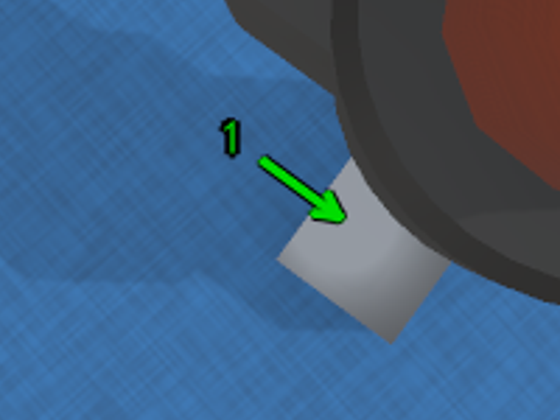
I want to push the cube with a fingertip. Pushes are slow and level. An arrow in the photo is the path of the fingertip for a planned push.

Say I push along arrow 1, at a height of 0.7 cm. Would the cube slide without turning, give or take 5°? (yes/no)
yes
